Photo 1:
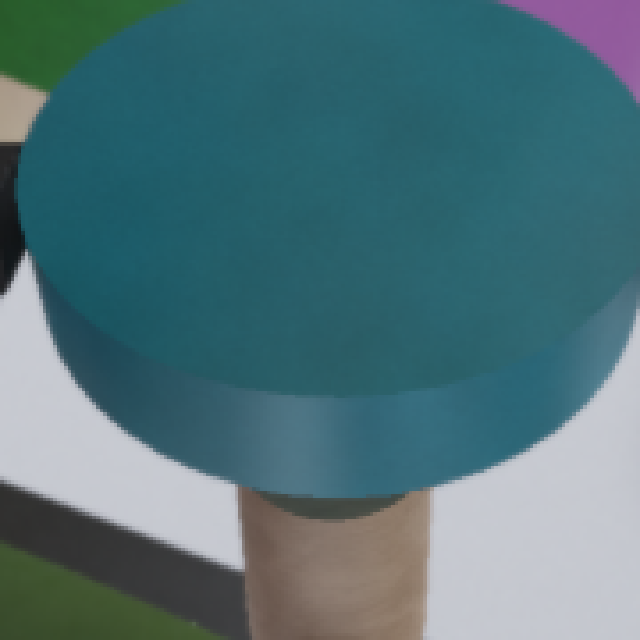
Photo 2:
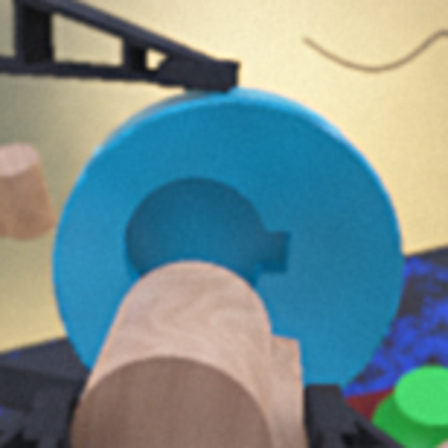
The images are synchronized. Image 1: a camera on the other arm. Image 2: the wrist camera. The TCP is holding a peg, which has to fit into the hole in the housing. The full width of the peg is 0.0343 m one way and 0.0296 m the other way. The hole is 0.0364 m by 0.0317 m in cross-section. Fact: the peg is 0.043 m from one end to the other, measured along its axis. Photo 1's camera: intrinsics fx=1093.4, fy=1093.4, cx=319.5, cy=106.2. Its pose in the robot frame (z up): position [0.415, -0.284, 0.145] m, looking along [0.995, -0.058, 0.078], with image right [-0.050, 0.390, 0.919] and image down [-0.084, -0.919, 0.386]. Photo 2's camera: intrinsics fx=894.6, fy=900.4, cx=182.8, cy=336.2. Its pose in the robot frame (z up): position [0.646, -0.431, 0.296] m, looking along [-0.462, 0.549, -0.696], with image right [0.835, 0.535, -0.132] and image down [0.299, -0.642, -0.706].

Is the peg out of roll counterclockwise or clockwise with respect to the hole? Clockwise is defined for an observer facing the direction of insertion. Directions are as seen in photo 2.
Clockwise

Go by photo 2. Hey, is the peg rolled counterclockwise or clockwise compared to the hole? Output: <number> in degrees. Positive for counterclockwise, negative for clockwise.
-9

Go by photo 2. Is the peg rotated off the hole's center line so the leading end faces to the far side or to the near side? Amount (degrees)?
Far side, 1°

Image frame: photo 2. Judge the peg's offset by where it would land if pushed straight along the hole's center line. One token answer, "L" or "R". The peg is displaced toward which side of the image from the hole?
L

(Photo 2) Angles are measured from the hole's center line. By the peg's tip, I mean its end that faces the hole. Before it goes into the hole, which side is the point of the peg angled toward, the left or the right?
It's angled toward the right.

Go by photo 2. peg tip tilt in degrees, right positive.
5

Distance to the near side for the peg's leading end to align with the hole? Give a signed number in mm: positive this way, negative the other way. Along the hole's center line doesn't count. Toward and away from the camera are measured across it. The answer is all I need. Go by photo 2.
7.6

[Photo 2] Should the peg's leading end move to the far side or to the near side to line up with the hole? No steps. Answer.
Near side
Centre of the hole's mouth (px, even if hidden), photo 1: (390, 283)
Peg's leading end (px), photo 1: (333, 433)
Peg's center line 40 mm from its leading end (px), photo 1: (337, 597)
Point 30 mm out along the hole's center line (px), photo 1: (386, 426)
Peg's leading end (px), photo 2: (192, 336)
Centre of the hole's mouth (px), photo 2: (195, 249)
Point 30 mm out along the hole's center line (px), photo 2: (197, 297)
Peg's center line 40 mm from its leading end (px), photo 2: (172, 438)
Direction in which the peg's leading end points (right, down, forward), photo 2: [0.08, -0.38, 0.92]
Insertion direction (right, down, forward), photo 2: [0.00, -0.38, 0.92]
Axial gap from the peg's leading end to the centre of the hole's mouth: 30.8 mm
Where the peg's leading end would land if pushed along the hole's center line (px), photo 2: (191, 282)
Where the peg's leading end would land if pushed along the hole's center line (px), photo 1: (330, 286)
